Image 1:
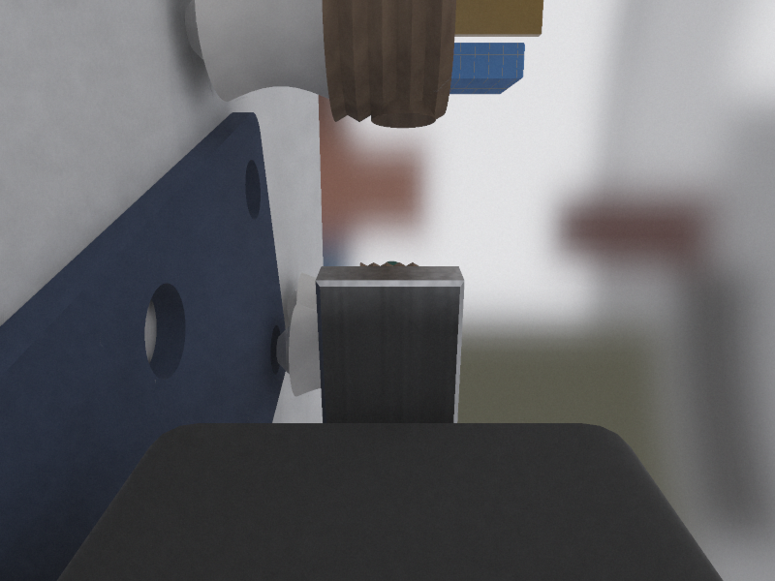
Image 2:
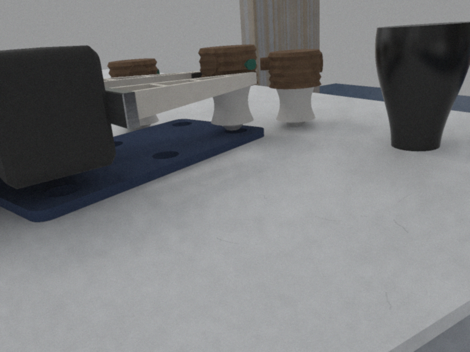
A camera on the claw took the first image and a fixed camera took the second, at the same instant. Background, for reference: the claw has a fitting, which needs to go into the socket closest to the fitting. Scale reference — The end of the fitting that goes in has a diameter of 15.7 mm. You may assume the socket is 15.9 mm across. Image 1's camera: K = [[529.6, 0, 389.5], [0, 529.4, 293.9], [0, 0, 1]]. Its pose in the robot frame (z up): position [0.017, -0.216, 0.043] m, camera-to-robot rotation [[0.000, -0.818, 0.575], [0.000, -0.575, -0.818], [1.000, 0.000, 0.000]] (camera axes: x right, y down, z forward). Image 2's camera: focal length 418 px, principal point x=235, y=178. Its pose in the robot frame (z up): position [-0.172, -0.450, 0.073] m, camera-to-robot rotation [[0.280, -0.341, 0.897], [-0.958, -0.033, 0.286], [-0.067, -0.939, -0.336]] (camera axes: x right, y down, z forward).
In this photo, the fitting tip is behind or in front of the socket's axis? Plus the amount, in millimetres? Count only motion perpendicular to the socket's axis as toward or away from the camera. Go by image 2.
In front, 0.4 mm
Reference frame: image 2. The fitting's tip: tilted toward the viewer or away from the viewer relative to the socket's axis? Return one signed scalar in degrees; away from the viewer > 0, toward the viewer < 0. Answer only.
0
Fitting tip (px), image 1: x=279, y=349
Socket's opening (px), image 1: x=276, y=349
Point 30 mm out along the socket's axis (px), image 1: x=369, y=349
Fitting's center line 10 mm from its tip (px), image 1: x=310, y=349
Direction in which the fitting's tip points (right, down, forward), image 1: [-1.00, 0.00, 0.00]
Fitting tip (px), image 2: x=232, y=128
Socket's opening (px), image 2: x=235, y=130
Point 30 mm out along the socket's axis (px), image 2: x=232, y=87
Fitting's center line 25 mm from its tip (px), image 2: x=230, y=92
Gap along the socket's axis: 1.5 mm
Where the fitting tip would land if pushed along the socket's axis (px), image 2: x=233, y=131
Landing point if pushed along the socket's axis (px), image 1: x=274, y=349
